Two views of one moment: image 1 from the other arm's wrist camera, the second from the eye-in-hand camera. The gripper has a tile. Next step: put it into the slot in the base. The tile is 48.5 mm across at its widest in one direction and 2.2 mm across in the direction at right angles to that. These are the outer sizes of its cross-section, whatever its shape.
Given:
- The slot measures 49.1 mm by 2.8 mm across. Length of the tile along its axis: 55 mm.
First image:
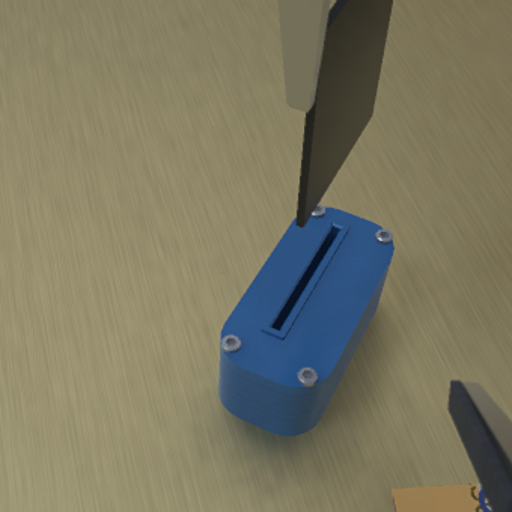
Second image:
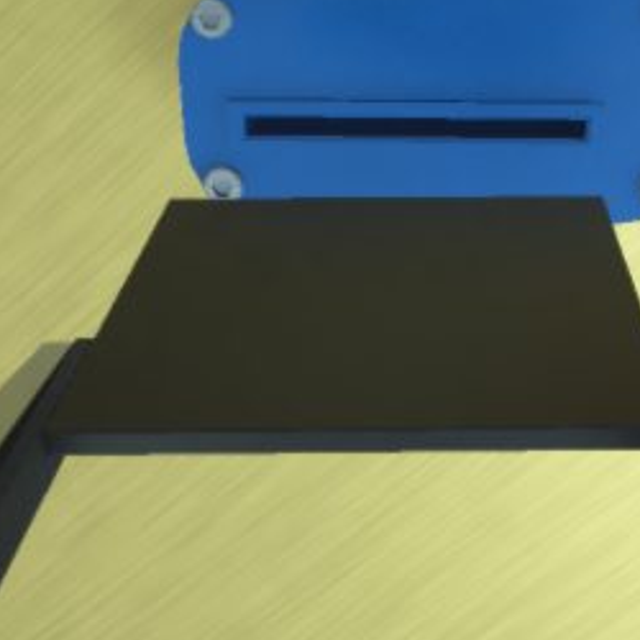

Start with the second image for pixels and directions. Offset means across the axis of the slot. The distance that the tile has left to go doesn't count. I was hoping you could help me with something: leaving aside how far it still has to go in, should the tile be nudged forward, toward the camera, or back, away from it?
back
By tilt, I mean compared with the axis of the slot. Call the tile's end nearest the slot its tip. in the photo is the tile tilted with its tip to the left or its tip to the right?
left
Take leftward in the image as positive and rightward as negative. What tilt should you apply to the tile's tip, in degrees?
-4°
